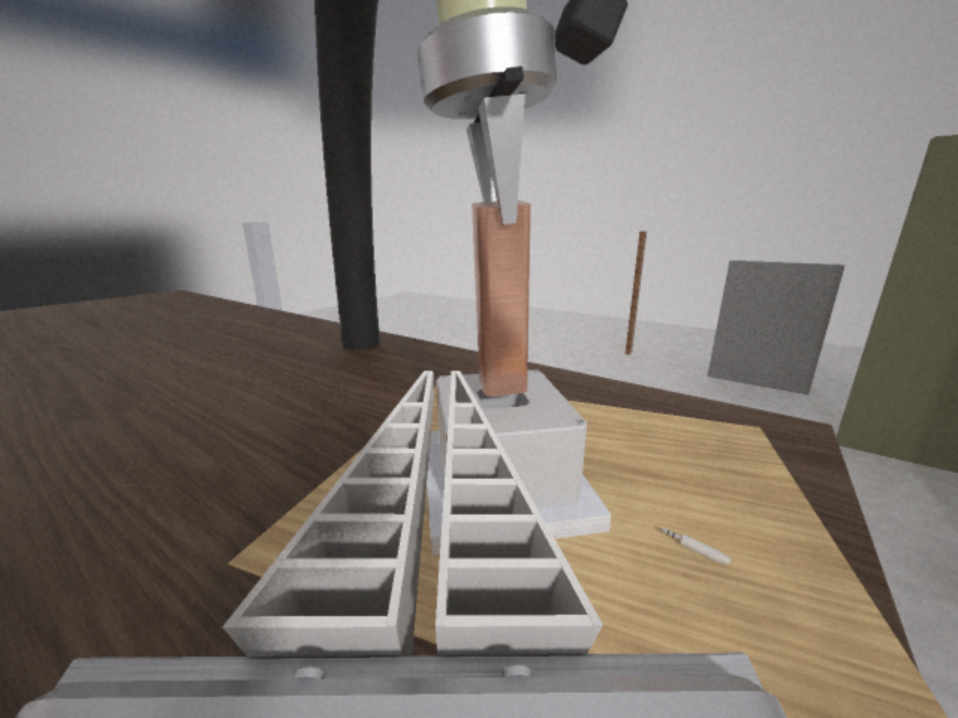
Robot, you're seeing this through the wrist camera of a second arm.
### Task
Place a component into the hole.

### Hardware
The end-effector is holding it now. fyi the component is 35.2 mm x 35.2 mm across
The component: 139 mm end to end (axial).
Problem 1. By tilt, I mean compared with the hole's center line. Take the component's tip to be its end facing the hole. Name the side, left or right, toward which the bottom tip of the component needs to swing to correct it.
left
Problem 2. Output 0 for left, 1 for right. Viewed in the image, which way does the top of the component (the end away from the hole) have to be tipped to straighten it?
1
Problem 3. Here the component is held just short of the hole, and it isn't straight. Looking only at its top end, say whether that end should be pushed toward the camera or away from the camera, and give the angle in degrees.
Away from the camera, 8°
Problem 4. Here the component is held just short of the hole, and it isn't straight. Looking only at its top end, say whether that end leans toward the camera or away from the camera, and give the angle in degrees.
Toward the camera, 8°
